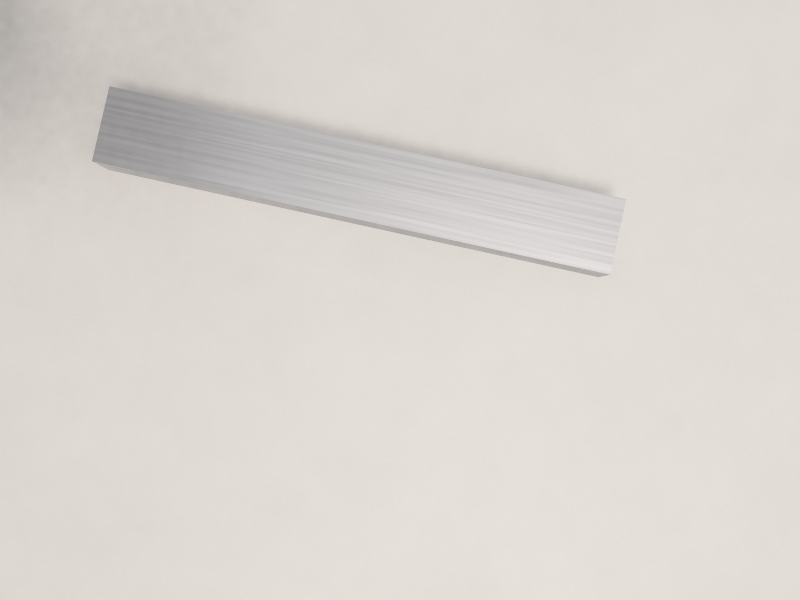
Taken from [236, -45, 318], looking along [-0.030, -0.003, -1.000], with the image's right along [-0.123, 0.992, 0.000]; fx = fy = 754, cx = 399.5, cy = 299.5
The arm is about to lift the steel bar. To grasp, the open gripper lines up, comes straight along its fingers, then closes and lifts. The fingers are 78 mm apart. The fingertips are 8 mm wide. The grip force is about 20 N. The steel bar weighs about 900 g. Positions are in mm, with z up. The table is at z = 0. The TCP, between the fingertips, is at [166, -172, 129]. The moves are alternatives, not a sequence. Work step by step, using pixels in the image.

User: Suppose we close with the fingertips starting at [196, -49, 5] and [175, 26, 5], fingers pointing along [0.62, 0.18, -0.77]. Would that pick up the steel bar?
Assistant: Open fingertips: [401, 226] and [586, 197]
Their height above the table: 5 mm
Way in: a finger hits the steel bar at [392, 183].
Answer: No.

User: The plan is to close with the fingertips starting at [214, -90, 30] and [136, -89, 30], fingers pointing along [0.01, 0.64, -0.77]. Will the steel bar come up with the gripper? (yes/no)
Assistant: Open fingertips: [290, 249] and [318, 50]
Their height above the table: 30 mm
Way in: clear.
Between the pads: nothing. They close 13 mm short of it.
Answer: no

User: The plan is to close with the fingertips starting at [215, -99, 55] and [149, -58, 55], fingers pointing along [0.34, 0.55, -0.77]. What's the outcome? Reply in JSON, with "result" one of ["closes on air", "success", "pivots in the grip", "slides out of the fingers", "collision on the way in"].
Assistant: Open fingertips: [252, 242] and [392, 70]
Their height above the table: 55 mm
Way in: clear.
Between the pads: nothing. They close 46 mm short of it.
Answer: {"result": "closes on air"}
